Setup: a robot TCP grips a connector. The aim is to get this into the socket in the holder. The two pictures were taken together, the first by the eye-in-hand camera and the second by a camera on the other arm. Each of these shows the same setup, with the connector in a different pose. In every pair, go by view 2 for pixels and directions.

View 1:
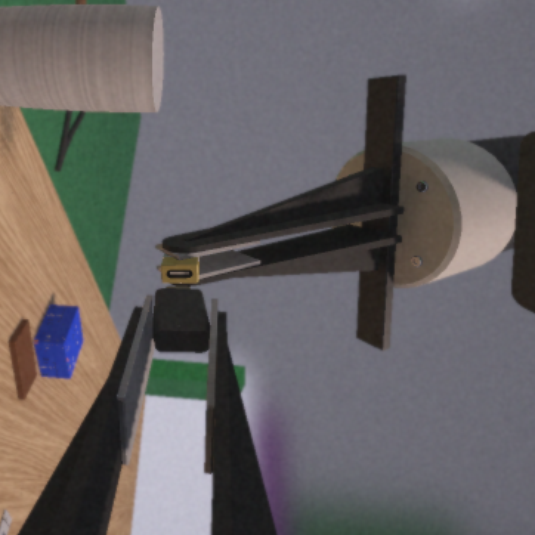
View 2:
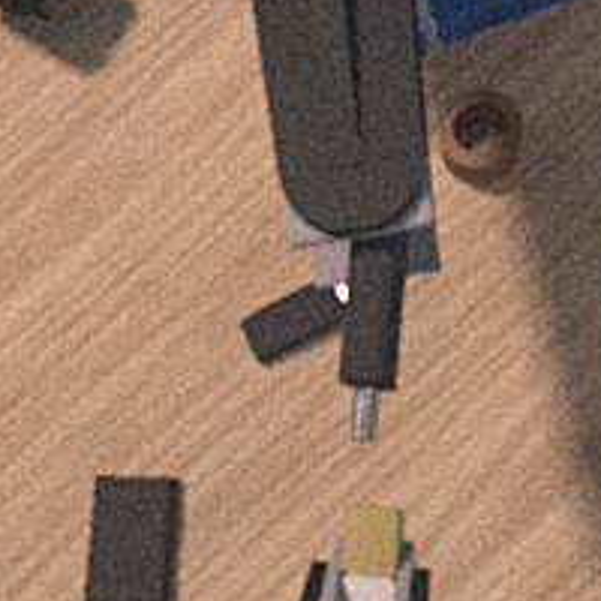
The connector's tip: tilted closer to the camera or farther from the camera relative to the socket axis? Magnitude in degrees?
farther, 5°
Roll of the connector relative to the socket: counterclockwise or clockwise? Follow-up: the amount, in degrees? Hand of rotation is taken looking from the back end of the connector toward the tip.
clockwise, 3°
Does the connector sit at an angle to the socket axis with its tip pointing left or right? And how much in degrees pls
left, 1°
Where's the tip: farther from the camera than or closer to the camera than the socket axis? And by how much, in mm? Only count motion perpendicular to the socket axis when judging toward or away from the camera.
farther, 0.3 mm
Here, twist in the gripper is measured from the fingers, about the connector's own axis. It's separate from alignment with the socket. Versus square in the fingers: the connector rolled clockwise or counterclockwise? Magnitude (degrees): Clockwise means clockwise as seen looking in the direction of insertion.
0°
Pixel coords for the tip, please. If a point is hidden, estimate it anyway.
(363, 441)
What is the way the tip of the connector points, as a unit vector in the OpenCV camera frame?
[-0.09, 0.99, -0.10]

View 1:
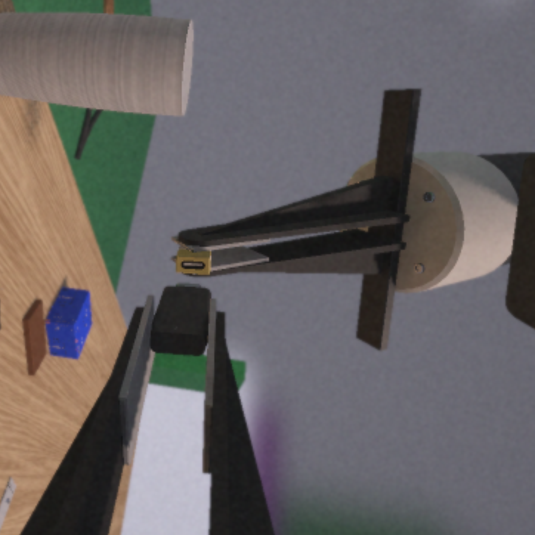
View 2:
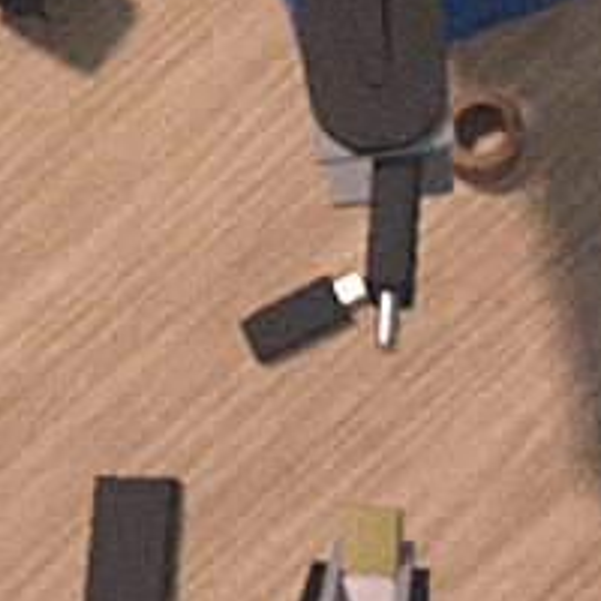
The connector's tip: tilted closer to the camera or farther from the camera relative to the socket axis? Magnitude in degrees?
0°
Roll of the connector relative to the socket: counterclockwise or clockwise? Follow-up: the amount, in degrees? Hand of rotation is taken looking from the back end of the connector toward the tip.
0°
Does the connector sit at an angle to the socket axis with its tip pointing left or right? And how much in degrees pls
0°
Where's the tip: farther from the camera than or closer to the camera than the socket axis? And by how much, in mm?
0.0 mm
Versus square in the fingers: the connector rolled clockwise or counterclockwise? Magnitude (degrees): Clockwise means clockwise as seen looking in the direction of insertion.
0°
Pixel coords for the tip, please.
(386, 349)
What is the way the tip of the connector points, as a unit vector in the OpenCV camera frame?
[-0.07, 0.98, -0.20]

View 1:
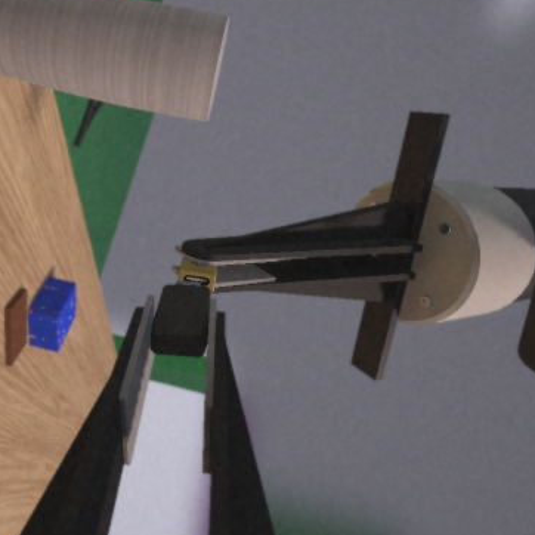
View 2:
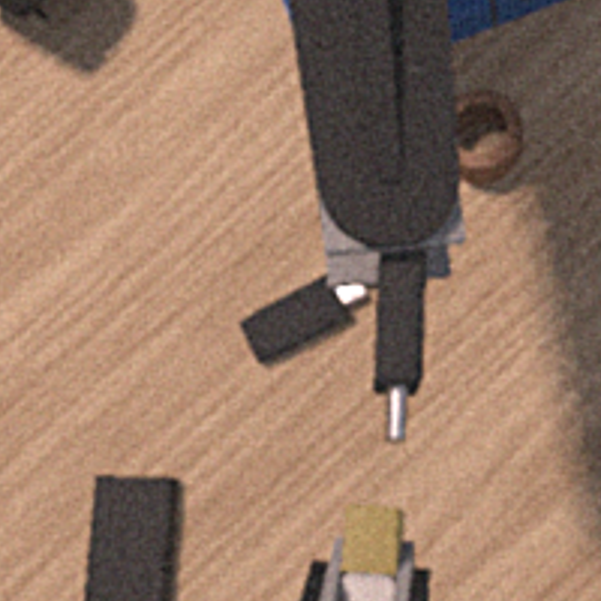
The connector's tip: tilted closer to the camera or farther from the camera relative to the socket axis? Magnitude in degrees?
0°
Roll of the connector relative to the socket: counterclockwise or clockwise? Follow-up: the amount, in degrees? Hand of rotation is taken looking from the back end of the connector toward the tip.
counterclockwise, 6°
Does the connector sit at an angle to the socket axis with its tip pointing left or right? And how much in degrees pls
right, 1°
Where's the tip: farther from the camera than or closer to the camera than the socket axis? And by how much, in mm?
farther, 2.2 mm
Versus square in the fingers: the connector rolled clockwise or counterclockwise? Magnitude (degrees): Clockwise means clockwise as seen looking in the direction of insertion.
0°
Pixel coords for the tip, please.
(395, 441)
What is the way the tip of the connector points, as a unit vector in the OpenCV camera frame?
[-0.04, 0.98, -0.19]
